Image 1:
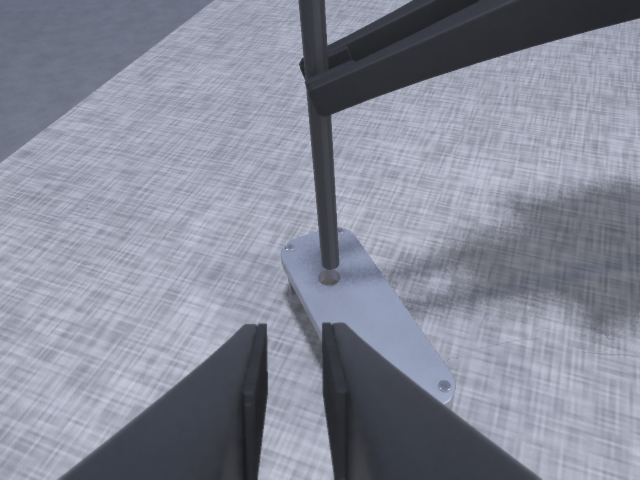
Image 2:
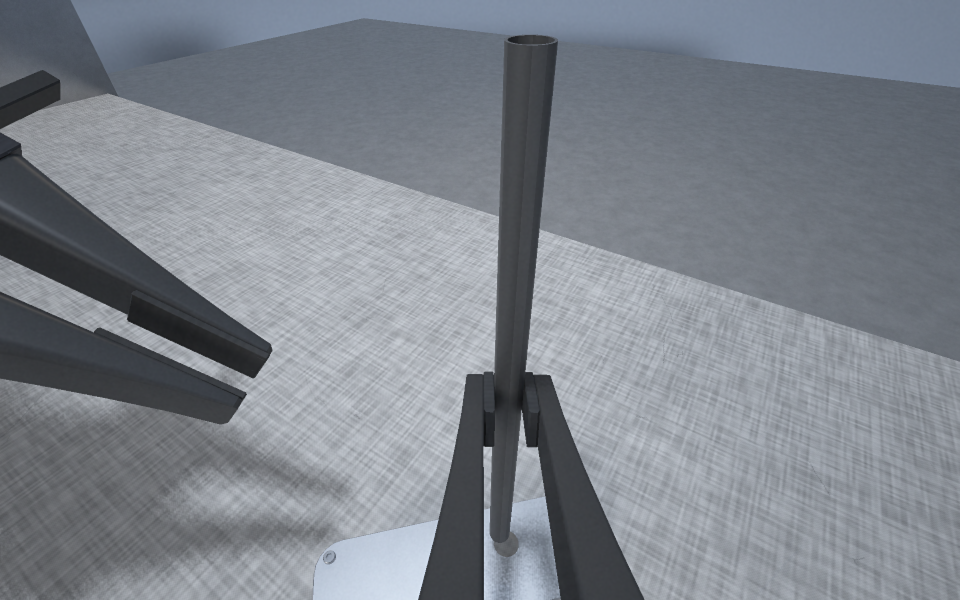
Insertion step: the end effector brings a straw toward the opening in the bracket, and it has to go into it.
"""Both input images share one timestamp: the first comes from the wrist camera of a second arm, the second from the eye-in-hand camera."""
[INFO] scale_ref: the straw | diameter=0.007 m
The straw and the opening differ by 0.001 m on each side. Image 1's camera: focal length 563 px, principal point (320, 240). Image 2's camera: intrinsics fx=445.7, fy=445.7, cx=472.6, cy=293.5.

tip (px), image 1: (330, 263)
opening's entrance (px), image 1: (329, 277)
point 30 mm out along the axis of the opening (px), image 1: (325, 222)
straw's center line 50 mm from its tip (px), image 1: (322, 158)
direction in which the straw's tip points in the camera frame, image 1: [0.06, 0.72, 0.69]
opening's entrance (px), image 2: (506, 543)
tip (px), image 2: (499, 532)
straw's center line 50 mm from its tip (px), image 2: (504, 455)
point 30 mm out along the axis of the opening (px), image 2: (509, 506)
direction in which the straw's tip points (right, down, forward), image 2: [0.01, 0.77, 0.64]
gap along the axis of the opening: 11 mm
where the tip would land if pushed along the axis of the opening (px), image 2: (498, 544)
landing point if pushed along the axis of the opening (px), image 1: (331, 282)
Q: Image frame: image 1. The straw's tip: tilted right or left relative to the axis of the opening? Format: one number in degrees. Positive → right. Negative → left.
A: 0
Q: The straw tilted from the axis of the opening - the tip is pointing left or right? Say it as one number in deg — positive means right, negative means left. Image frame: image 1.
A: 0
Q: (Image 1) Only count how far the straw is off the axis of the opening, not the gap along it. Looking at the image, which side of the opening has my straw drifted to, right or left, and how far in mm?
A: Right, 1 mm
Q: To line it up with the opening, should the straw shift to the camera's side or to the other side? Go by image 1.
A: the other side
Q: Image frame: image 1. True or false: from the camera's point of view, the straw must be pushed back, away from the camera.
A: True
